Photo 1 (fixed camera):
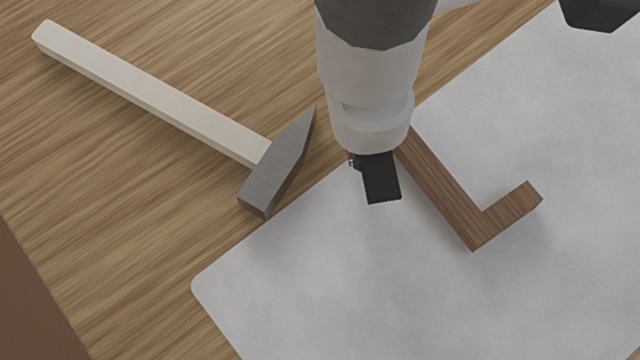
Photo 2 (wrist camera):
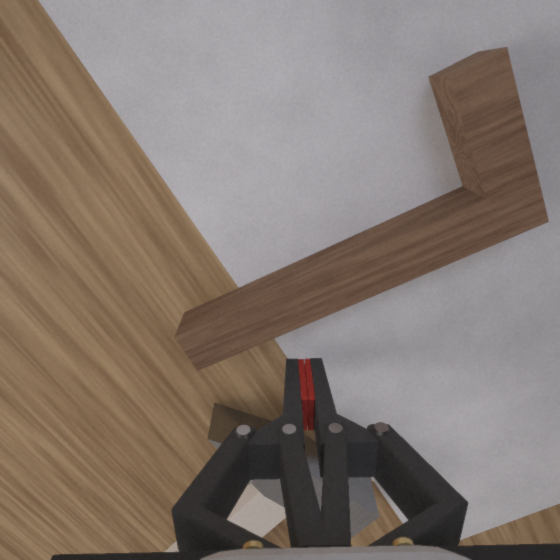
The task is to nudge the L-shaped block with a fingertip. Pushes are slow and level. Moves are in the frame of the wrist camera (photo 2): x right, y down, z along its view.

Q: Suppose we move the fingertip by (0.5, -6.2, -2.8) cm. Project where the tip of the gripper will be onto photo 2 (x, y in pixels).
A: (321, 221)

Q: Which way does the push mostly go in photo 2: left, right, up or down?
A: up

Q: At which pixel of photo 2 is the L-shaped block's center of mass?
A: (375, 241)

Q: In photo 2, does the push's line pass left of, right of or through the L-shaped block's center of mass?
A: Left of it

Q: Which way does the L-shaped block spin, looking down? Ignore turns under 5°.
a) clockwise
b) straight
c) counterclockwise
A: a

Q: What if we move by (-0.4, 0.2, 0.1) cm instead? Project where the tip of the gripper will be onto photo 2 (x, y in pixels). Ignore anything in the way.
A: (295, 376)

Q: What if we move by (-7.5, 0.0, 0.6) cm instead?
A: (134, 370)

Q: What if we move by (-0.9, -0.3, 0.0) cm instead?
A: (283, 366)
